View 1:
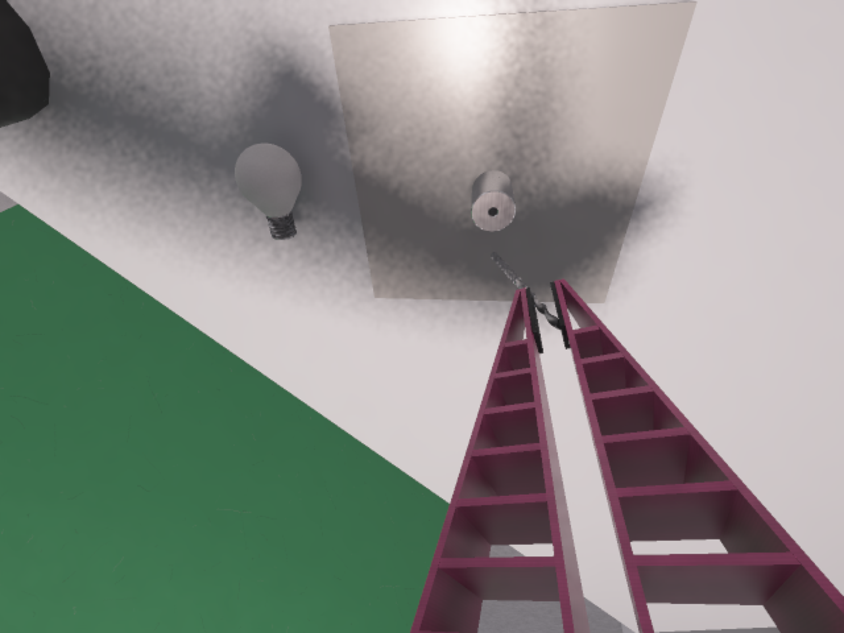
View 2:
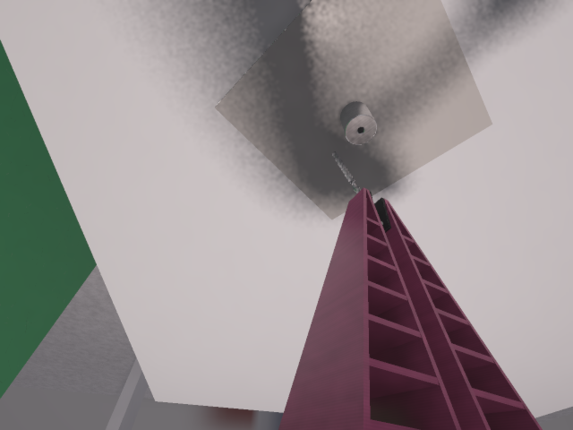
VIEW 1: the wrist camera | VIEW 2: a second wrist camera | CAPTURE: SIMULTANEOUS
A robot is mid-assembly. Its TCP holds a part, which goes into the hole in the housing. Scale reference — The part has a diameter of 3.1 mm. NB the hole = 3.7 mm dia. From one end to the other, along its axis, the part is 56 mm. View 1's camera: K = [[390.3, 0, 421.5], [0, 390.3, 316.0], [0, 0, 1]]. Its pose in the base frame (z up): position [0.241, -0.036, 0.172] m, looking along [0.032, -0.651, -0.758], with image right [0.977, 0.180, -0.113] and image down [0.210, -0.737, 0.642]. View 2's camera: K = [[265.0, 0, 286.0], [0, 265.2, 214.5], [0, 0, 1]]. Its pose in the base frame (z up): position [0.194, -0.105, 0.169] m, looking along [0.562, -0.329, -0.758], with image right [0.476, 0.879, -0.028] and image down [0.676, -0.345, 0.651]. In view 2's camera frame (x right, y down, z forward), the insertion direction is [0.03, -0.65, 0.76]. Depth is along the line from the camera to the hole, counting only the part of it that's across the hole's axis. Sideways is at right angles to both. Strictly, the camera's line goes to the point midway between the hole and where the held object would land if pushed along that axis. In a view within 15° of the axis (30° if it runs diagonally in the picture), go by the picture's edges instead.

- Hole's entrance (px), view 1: (493, 212)
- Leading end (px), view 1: (493, 255)
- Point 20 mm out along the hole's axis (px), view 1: (494, 236)
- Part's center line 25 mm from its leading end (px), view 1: (517, 281)
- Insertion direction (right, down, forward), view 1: [0.11, -0.64, 0.76]
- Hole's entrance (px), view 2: (360, 130)
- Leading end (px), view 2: (334, 153)
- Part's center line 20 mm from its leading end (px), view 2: (348, 175)
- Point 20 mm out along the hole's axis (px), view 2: (368, 146)
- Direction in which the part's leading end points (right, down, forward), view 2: [-0.28, -0.74, 0.61]
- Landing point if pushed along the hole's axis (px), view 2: (333, 152)
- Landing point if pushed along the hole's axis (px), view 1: (493, 254)
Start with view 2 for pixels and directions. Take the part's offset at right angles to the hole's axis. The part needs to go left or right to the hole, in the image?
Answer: Right
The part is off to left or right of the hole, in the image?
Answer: Left
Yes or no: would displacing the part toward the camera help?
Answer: Yes
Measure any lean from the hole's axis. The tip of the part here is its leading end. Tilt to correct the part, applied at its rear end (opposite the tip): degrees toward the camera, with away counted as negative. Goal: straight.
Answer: 16°
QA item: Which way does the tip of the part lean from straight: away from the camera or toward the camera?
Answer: The tip leans 16° toward the camera.
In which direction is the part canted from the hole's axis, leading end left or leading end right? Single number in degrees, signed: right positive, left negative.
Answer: -12
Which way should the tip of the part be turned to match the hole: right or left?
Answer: Right
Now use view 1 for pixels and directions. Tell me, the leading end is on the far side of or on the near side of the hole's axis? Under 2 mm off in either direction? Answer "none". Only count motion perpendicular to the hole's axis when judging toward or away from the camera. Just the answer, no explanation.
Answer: Far side
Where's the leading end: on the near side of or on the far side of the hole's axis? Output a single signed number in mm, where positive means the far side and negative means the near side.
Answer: 19
